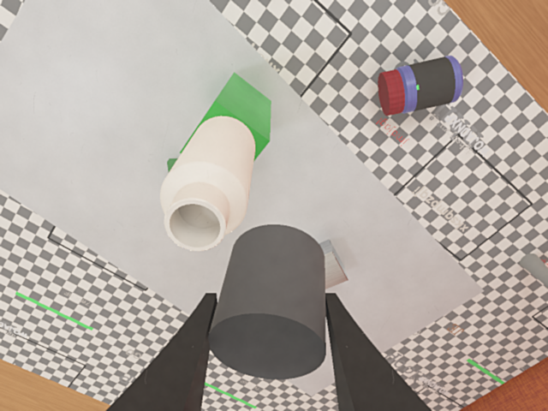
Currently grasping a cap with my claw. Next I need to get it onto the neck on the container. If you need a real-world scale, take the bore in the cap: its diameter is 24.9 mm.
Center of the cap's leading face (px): (278, 259)
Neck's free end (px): (194, 226)
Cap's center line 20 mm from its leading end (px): (271, 312)
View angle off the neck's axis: 33 degrees
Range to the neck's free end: 14.1 cm
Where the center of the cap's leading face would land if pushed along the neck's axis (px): (277, 220)
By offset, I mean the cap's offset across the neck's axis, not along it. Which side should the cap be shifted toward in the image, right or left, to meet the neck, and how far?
Left, 30.1 mm
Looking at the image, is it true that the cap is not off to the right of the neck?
No
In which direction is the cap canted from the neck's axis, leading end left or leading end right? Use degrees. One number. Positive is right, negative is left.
+4
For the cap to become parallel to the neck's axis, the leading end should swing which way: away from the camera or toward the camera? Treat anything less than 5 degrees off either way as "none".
Away
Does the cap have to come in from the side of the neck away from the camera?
No
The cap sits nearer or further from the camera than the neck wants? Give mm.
Nearer, 8.9 mm.
